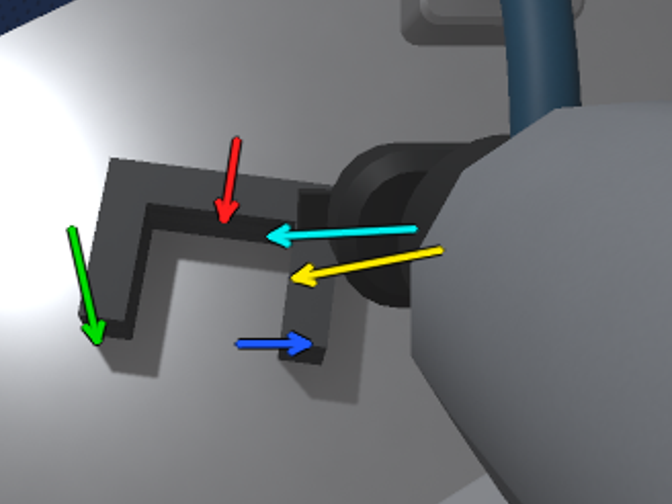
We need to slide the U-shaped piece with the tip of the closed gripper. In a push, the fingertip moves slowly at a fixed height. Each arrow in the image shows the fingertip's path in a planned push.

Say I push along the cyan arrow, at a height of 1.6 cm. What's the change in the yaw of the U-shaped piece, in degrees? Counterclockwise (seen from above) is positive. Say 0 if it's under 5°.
0
